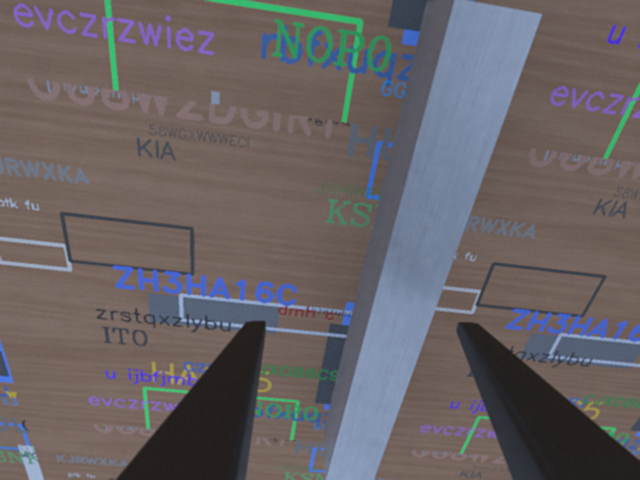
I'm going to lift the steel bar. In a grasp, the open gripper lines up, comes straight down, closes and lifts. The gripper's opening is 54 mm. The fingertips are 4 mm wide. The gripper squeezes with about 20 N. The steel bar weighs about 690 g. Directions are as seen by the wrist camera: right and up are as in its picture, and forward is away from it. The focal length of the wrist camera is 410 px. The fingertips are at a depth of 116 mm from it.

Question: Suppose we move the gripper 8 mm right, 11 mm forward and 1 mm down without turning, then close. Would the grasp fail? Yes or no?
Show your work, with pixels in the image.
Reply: Open fingertips: [297, 322] and [472, 323]
Their height above the table: 28 mm
Way in: clear.
Between the pads: nothing. They close 3 mm short of it.
Answer: Yes

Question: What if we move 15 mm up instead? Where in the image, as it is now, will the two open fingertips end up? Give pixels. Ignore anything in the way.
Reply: [266, 273] and [456, 274]

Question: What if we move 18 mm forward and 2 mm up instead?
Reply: [273, 306] and [438, 308]

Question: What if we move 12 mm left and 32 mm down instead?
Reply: [222, 440] and [413, 441]

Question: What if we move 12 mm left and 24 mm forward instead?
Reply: [239, 310] and [397, 311]

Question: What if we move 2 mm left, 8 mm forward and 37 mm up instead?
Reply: [261, 197] and [439, 199]
